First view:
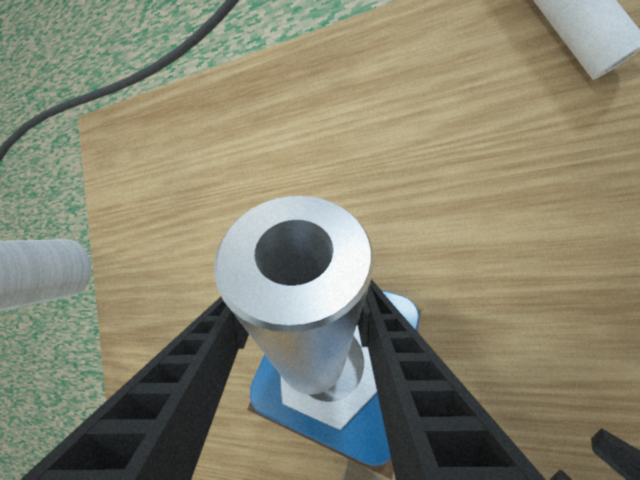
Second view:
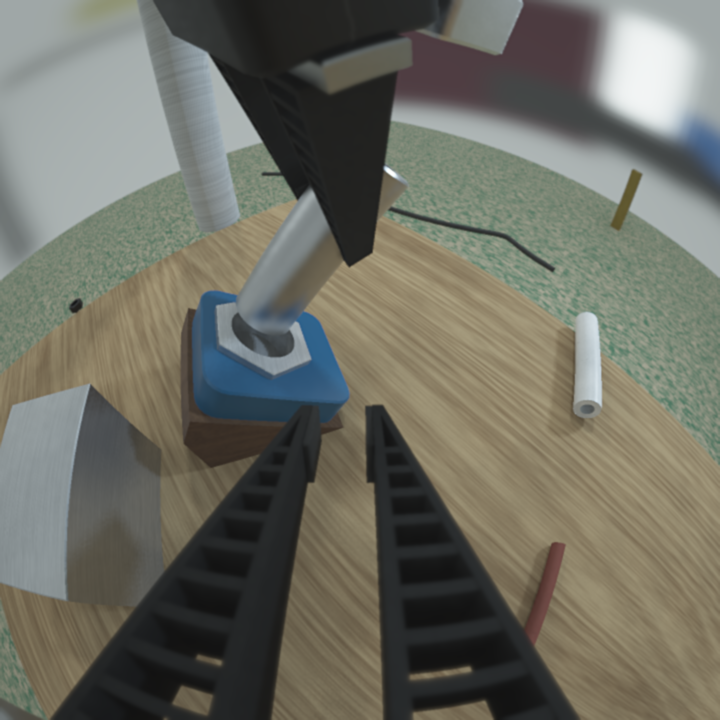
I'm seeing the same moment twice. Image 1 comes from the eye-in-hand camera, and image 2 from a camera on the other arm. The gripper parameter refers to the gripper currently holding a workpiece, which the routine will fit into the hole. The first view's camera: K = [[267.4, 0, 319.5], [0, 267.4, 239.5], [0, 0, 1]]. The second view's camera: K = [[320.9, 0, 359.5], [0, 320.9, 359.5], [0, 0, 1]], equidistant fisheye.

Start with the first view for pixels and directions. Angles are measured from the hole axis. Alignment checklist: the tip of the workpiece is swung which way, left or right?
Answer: left

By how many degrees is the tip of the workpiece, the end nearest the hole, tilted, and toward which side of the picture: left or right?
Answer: 6° to the left

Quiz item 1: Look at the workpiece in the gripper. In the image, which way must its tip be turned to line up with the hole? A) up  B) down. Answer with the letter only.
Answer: A

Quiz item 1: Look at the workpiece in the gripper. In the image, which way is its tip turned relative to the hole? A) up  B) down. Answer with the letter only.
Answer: B
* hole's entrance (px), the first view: (328, 360)
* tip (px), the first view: (311, 355)
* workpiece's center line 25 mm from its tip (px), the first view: (309, 341)
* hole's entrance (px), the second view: (263, 331)
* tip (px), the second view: (264, 311)
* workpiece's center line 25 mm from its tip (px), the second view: (288, 276)
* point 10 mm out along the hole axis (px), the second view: (271, 317)
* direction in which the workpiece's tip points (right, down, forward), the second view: [-0.62, 0.59, 0.52]
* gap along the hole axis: 7.6 mm
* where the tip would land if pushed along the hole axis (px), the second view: (258, 322)
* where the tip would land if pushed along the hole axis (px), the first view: (313, 358)

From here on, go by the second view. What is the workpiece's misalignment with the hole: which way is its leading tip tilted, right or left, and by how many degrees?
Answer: Left, 5 degrees

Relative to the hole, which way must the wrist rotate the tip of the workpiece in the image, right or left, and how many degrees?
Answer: Right, 5 degrees
